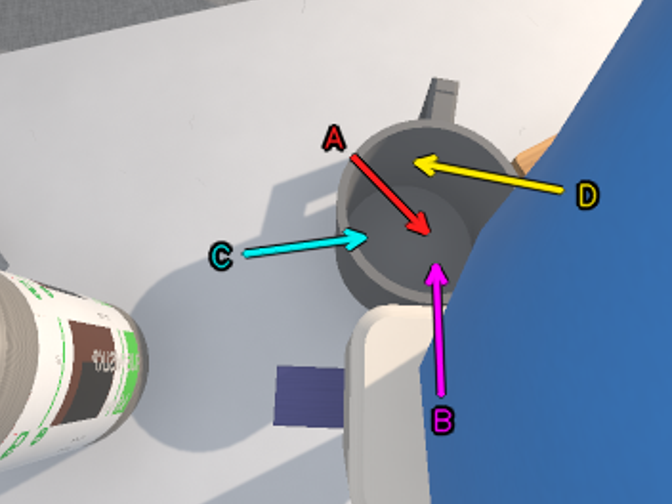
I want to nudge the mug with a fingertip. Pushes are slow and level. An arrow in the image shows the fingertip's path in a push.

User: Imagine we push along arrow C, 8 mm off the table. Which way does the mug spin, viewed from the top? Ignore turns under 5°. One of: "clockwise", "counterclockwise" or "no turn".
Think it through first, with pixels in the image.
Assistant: The push goes from (246, 253) to (363, 237).
In the image, it goes mostly right.
The center of mass is at (417, 220). Projected to the push's height, it's at (409, 233).
The push's line passes through the center of mass.
Pushing right, through the center of mass, slides it with almost no turn.
Answer: no turn
